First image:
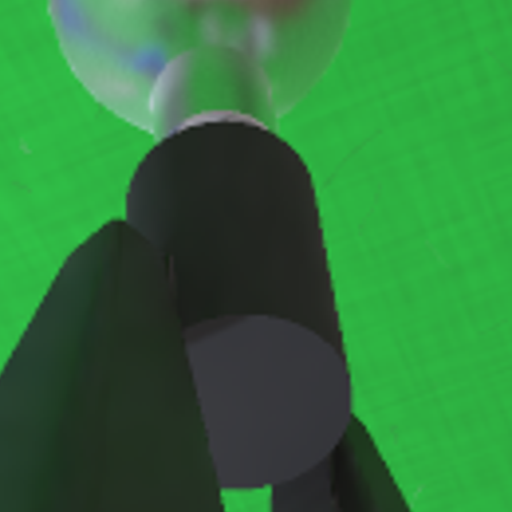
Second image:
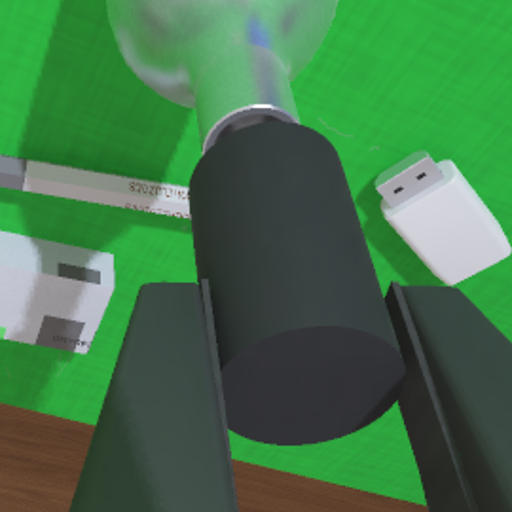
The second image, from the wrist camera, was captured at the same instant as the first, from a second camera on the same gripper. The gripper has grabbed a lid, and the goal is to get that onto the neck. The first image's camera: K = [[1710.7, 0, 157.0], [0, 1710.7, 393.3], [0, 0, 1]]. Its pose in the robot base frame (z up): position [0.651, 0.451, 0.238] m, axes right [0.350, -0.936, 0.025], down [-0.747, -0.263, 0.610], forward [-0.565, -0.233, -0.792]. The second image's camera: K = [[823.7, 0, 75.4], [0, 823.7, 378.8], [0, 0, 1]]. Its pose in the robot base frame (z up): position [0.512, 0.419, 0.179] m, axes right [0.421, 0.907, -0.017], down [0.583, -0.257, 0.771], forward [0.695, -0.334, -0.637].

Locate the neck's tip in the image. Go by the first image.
[219, 168]

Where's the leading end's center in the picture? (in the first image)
[220, 203]

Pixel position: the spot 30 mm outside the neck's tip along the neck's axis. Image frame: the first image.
[238, 349]

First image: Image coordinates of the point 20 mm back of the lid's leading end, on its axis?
[233, 326]

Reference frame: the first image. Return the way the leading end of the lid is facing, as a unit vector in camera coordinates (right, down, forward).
[-0.03, -0.61, 0.79]

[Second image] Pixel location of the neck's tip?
[253, 150]

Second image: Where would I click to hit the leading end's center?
[263, 186]

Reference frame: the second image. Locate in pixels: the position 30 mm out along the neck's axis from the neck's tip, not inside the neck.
[289, 327]

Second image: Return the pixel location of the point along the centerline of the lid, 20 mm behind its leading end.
[289, 307]

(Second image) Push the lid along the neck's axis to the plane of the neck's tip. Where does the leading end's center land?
[256, 150]

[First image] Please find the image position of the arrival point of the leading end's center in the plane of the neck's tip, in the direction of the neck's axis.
[216, 165]

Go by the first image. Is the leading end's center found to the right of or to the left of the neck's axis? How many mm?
0.3 mm left

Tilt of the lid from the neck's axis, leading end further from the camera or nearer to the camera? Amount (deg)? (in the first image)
0°

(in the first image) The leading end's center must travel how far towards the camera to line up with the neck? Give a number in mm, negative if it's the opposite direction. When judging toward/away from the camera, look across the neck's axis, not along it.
-0.4

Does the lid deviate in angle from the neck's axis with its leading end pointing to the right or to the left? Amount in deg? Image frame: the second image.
0°

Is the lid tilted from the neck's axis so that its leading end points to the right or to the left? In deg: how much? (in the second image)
0°
